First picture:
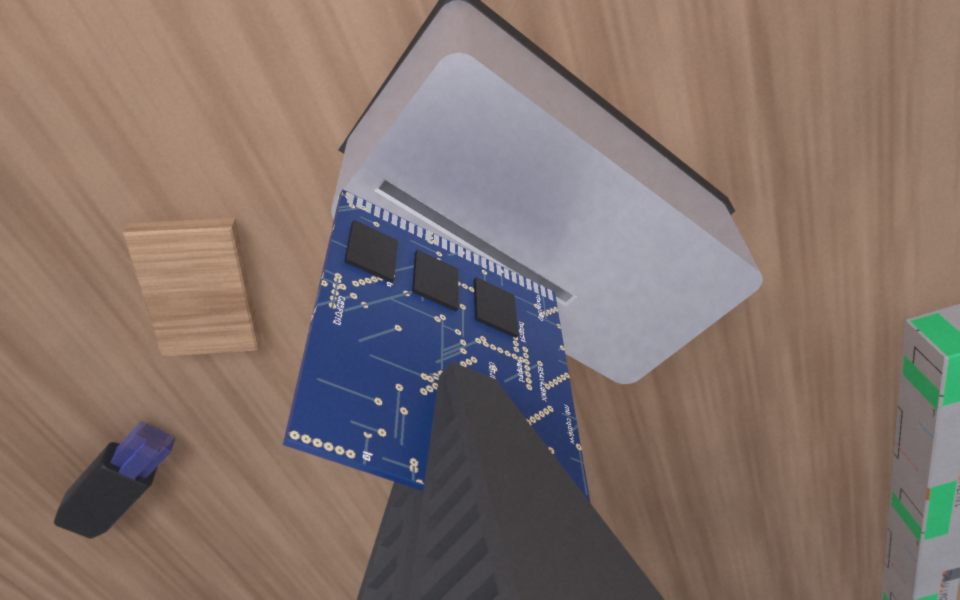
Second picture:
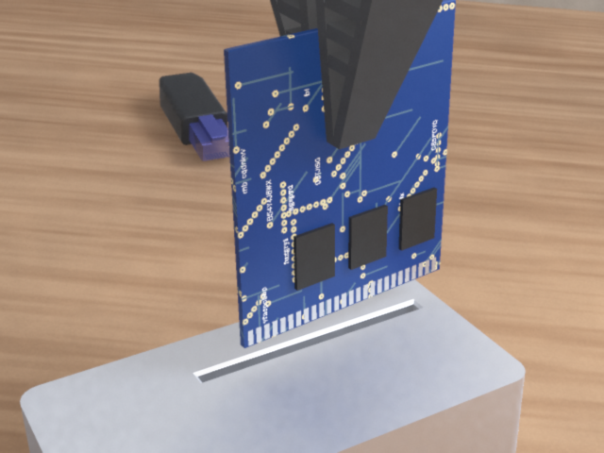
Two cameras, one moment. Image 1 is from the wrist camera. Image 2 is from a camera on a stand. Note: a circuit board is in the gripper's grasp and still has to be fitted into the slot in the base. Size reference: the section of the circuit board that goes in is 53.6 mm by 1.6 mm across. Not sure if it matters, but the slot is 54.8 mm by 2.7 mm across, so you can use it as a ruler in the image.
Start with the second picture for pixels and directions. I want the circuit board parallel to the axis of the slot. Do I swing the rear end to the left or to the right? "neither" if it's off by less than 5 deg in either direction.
neither

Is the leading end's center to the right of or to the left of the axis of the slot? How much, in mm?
Right, 7.1 mm

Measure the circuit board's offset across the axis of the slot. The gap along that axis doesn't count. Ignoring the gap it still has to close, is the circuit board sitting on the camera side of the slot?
No

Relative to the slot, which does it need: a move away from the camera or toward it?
toward

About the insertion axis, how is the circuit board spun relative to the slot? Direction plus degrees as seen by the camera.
CCW 6°

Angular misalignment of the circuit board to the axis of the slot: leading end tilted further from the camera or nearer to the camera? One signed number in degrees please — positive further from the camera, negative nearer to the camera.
0
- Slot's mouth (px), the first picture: x=482, y=247
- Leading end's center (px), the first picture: x=453, y=245
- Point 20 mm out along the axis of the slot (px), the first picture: x=485, y=304
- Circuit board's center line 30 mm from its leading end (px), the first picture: x=453, y=341
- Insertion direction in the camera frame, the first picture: [-0.03, -0.65, 0.76]
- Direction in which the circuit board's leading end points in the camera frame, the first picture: [-0.03, -0.65, 0.76]
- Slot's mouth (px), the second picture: x=313, y=338
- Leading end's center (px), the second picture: x=345, y=305
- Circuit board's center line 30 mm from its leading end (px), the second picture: x=346, y=183
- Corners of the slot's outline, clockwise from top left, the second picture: x=197, y=373, x=413, y=301, x=419, y=307, x=202, y=380
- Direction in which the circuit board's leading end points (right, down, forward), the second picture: [0.02, 0.88, 0.48]
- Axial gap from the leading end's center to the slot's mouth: 6.1 mm
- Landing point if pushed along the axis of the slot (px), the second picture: x=345, y=328
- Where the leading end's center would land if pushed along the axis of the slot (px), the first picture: x=453, y=229
